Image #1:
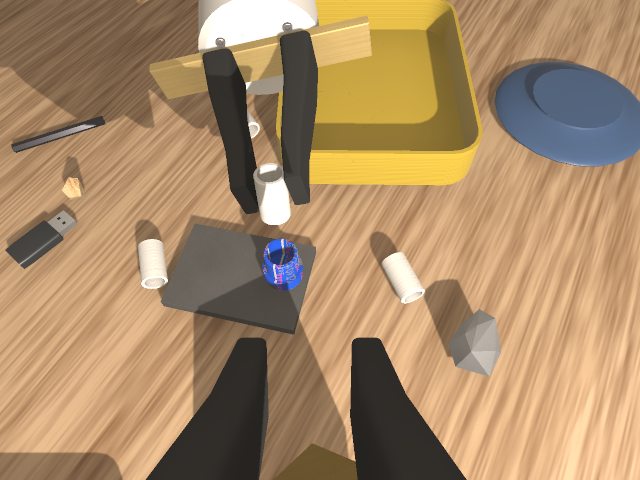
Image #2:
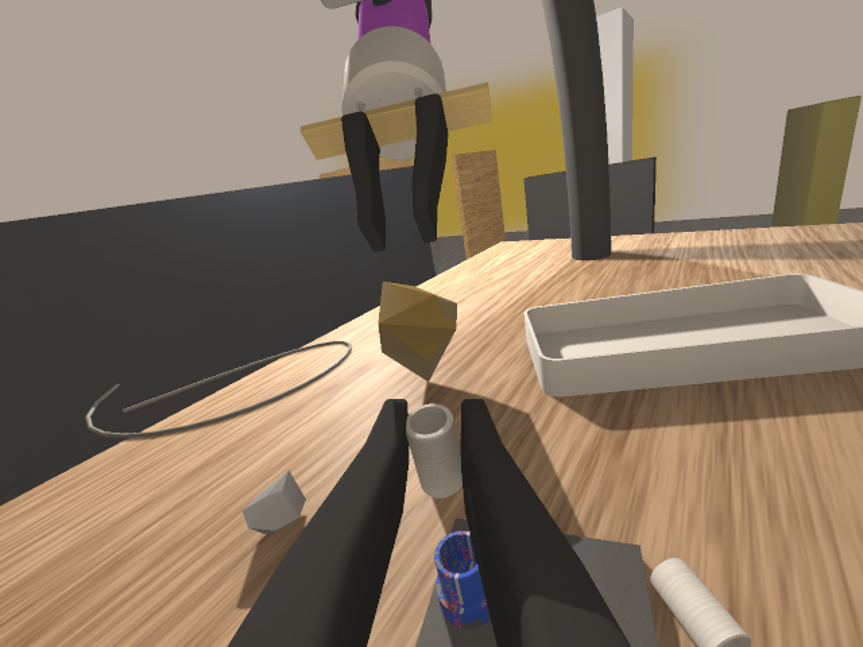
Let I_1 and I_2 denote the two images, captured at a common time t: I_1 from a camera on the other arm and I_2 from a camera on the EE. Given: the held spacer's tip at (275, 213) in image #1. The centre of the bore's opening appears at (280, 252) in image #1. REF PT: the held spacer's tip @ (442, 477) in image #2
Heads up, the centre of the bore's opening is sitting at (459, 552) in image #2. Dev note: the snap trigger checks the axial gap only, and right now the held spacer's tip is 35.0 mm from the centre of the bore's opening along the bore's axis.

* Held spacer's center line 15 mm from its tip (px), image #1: (272, 190)
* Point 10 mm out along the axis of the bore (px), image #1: (279, 242)
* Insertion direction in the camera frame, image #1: [0.02, 0.53, 0.85]
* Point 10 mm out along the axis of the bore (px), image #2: (455, 532)
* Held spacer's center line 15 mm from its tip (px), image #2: (434, 444)
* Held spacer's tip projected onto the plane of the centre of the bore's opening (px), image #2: (458, 554)
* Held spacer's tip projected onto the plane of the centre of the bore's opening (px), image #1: (281, 251)
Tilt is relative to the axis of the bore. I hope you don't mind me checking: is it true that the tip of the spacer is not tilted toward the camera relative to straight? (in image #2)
Yes
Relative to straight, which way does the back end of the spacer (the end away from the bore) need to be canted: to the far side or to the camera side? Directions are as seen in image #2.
Far side
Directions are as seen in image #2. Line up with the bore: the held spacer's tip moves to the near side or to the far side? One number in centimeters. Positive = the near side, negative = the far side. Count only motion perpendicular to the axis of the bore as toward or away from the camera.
-0.07
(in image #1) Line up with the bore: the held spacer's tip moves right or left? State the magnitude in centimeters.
0.03 cm left
